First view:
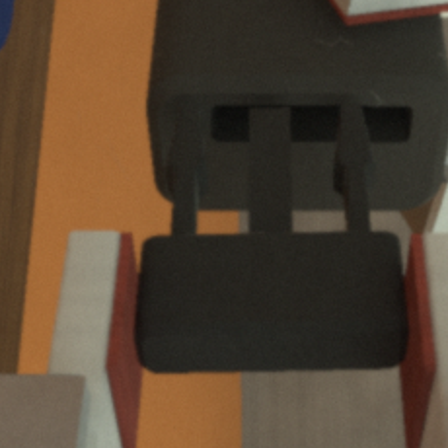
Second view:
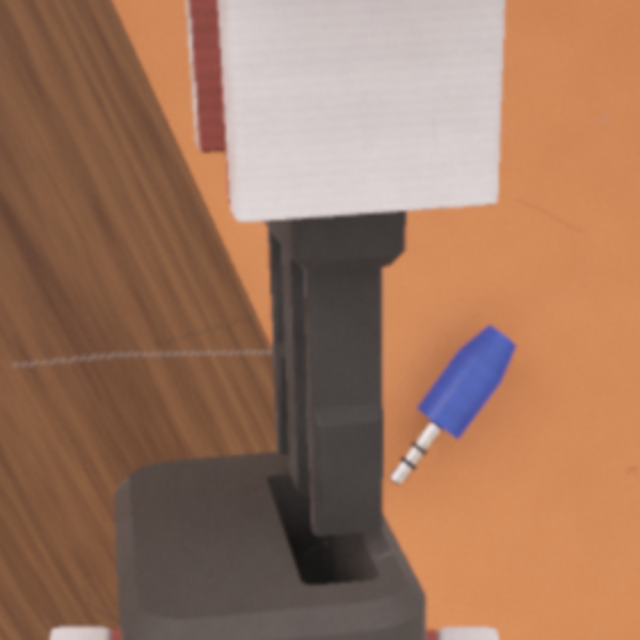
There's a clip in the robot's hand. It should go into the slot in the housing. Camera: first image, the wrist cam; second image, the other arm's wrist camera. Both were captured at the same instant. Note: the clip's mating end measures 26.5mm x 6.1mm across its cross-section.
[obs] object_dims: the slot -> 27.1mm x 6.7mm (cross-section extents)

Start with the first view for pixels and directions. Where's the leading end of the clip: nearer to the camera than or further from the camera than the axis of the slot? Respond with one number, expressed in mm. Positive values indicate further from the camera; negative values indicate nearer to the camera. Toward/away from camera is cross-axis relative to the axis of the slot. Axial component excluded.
-2

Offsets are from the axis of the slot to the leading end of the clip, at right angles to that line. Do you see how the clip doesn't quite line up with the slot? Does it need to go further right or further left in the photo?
It needs to go further right.

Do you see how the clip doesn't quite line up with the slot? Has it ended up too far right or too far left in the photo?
It's ended up too far left.

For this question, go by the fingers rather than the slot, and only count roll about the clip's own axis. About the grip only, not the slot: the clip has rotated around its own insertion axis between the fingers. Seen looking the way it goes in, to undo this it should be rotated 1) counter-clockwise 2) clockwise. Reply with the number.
2

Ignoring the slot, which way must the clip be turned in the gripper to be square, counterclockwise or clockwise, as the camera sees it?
It must be turned clockwise in the gripper.

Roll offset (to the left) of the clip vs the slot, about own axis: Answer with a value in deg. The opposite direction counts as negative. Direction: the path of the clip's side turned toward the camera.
1

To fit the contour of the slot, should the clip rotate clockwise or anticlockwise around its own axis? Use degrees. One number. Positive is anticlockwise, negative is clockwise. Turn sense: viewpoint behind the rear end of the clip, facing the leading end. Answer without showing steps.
-1
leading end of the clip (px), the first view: (270, 122)
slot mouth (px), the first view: (311, 124)
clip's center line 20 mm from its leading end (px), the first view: (271, 234)
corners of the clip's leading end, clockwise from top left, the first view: (178, 107), (360, 103), (359, 137), (182, 141)
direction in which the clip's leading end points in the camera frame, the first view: [-0.02, -0.78, 0.63]
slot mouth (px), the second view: (318, 522)
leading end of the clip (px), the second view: (325, 485)
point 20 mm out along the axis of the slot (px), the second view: (310, 301)
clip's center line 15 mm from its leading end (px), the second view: (321, 326)
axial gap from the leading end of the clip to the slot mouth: 1 mm
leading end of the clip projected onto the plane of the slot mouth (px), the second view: (326, 499)
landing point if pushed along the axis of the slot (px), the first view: (270, 115)

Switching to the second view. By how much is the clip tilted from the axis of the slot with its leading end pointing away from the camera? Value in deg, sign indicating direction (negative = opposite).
0

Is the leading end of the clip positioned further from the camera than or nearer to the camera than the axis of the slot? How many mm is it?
further, 6 mm

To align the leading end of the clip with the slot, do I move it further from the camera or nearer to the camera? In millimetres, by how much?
nearer, 6 mm
